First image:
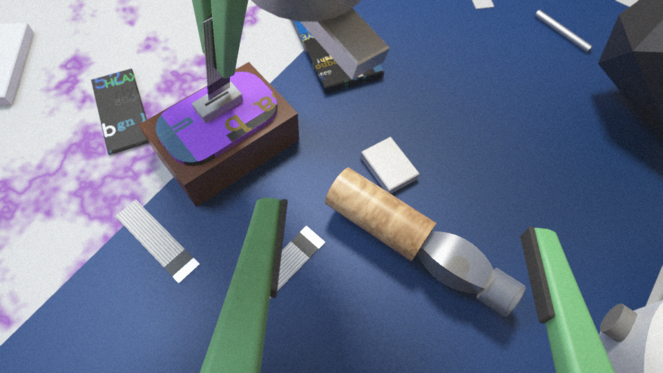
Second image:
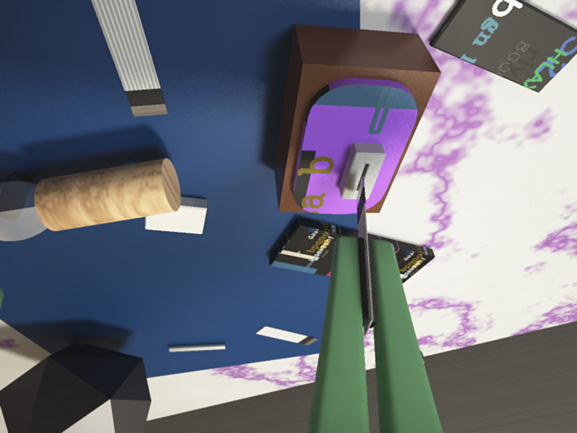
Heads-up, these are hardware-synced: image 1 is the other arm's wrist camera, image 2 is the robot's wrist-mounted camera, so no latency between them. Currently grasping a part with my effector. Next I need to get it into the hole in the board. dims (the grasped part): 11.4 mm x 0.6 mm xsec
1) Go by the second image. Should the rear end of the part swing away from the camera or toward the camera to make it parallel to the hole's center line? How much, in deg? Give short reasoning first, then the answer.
Tip at [360, 188]
30 mm back along its center line: [365, 273]
If it were straight, that would be at [382, 268]
The difference has a component of 2.2 px away from the camera
At about 1.9 px/mm, that's 2.2 / 1.9 = 1.2 mm
Its rear end leans asin(1.2 / 30) = 2° that way, so its tip points toward the camera
Final answer: Toward, 2°

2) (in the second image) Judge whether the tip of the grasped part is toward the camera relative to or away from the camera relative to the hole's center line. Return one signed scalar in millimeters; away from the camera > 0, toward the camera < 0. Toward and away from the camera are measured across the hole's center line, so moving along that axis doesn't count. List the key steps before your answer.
The second image: tip at [360, 188], hole at [362, 178]
The first image: tip at [219, 93], hole at [216, 98]
Let g be the gap along the axis, d the offset away from the second image's camera, and s the offset to the right in the second image
s ≈ -1.7 mm
In the second image it looks 2.9 mm out along the axis: 0.73 g + 0.68 d + 0.01 s = 2.9
In the first image it looks 1.5 mm across the axis (right is positive): 0.71 d - 0.71 s = 1.5
Solving: g = 3.6 mm, d = 0.4 mm
Final answer: 0.4

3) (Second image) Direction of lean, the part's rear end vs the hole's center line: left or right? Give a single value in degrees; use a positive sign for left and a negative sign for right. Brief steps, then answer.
Tip at [360, 188]
30 mm back along its center line: [365, 273]
If it were straight, that would be at [382, 268]
The difference has a component of 18.3 px left
At about 3.71 px/mm, that's 18.3 / 3.71 = 4.9 mm
Its rear end leans asin(4.9 / 30) = 9° that way, so its tip points right
Final answer: 9
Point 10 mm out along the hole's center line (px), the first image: [212, 83]
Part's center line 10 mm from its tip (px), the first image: [218, 79]
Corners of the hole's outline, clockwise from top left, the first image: [204, 104], [227, 90], [228, 92], [206, 105]
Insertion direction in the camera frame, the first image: [-0.02, 0.45, 0.89]
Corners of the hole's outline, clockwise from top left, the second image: [365, 164], [369, 164], [359, 191], [356, 191]
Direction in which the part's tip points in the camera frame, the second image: [0.05, -0.82, 0.57]
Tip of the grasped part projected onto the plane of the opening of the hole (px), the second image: [357, 180]
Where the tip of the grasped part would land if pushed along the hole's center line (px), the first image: [220, 98]
